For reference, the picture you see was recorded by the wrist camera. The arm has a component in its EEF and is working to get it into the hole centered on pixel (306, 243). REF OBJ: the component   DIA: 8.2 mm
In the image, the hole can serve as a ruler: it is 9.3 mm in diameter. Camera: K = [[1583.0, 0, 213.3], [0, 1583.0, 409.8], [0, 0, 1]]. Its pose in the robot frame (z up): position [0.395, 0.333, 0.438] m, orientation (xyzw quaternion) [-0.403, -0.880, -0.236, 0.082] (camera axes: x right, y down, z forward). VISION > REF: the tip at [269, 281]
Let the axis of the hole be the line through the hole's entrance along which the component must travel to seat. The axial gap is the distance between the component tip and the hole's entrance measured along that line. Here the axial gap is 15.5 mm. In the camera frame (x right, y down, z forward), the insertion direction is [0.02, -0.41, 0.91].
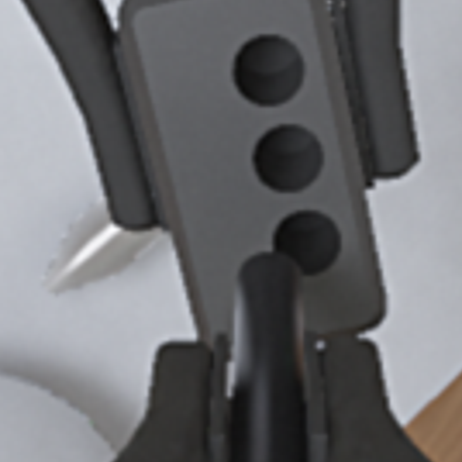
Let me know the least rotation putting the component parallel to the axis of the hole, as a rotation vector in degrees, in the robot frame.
[4, -5, -2]
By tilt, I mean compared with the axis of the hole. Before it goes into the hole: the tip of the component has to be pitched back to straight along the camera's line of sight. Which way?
Away from the lens
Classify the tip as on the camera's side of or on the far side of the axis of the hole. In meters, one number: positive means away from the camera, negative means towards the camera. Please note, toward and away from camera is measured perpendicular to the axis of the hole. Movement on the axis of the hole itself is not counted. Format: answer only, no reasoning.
-0.0005
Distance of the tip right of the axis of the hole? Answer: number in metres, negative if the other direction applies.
-0.0050
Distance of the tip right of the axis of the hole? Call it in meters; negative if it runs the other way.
-0.0050
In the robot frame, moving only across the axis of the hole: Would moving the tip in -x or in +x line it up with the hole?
-x
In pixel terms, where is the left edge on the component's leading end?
[236, 283]
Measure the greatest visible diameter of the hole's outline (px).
70 px
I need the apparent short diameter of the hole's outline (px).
66 px
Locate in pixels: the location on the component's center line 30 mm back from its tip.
[268, 405]
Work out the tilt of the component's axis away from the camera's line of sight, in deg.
26°
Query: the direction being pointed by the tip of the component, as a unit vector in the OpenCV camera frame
[0.03, -0.52, 0.86]
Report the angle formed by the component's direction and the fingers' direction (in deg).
7°
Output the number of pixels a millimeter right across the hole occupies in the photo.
7.6
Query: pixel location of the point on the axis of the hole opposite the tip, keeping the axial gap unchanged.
[310, 282]
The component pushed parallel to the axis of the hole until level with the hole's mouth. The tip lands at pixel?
[268, 242]
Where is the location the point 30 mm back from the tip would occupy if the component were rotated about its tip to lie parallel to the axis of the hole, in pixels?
[272, 375]
